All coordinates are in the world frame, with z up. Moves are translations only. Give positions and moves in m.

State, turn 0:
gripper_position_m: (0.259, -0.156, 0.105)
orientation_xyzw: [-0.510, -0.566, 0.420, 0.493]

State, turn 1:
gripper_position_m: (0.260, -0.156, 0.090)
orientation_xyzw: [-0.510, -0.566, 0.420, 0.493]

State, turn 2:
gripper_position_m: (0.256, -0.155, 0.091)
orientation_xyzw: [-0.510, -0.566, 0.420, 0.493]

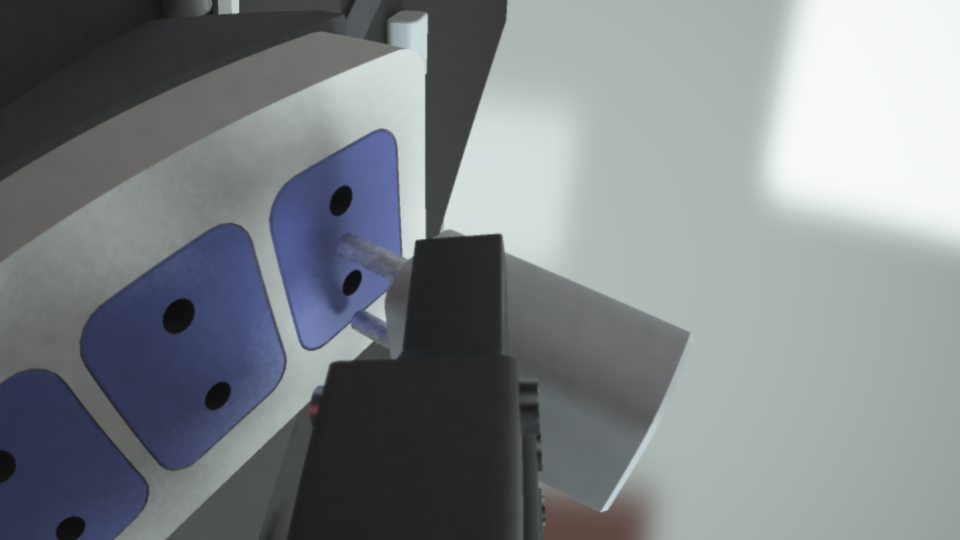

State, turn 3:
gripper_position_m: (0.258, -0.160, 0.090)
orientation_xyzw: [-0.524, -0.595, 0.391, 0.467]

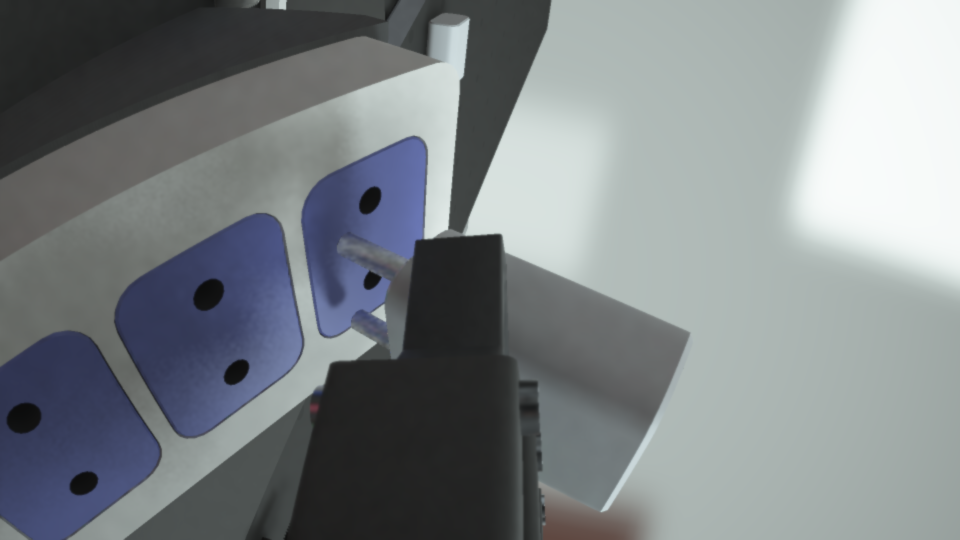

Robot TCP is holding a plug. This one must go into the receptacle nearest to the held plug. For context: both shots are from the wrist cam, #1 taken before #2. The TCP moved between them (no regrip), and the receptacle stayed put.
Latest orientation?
[-0.524, -0.595, 0.391, 0.467]

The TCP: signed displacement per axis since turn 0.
(-0.001, -0.004, -0.015)

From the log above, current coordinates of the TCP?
(0.258, -0.160, 0.090)
